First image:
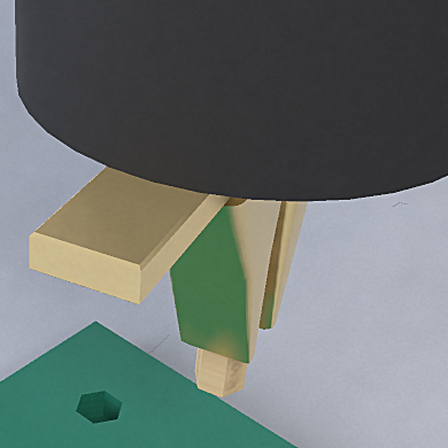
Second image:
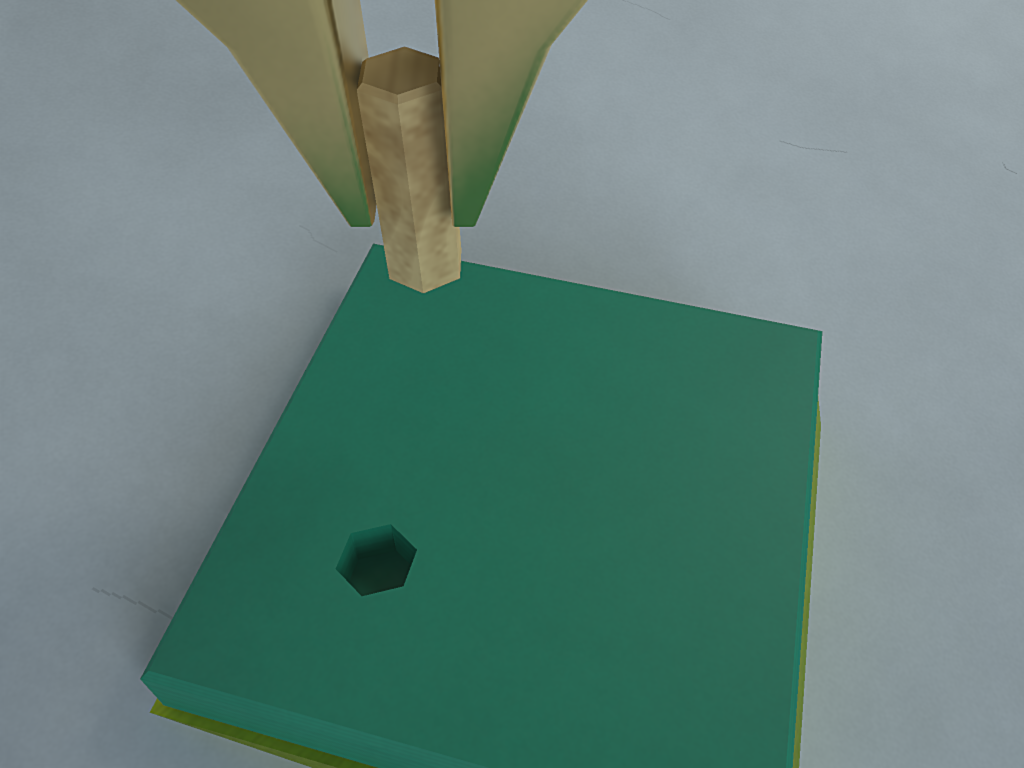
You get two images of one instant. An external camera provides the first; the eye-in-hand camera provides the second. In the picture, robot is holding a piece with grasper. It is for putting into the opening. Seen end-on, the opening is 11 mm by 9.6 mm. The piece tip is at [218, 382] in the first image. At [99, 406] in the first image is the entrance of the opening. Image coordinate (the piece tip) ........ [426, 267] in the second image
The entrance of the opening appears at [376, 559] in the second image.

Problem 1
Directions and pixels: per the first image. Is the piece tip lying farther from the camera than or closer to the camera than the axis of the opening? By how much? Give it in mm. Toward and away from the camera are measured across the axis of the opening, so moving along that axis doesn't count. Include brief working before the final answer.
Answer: The first image: tip at [218, 382], opening at [99, 406]
The second image: tip at [426, 267], opening at [376, 559]
Let g be the gap along the axis, d the offset away from the first image's camera, and s the offset to the right in the first image
s ≈ 24.5 mm
In the first image it looks 6.2 mm out along the axis: 0.73 g + 0.68 d - 0.05 s = 6.2
In the second image it looks 15.2 mm across the axis (right is positive): -1.0 d - 0.07 s = 15.2
Solving: g = 25.9 mm, d = -16.9 mm
Final answer: Closer, 16.9 mm
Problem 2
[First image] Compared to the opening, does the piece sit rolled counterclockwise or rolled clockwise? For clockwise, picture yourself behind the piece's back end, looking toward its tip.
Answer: Counterclockwise
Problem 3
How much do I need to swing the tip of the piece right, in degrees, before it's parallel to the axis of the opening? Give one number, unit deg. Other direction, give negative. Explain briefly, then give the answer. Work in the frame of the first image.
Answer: Tip at [218, 382]
10 mm back along its center line: [224, 342]
If it were straight, that would be at [223, 343]
The difference has a component of 0.2 px right
At about 5.18 px/mm, that's 0.2 / 5.18 = 0.0 mm
Its back end leans asin(0.0 / 10) = 0° that way
Final answer: 0
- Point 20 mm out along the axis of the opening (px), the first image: [103, 337]
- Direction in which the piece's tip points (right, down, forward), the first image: [-0.06, 0.87, 0.49]
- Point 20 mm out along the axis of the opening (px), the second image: [356, 479]
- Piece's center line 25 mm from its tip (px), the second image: [405, 103]
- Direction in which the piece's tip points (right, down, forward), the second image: [0.01, 0.62, 0.79]
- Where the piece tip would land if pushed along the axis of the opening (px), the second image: [438, 388]
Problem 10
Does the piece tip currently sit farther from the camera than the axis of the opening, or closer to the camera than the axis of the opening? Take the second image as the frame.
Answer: Farther
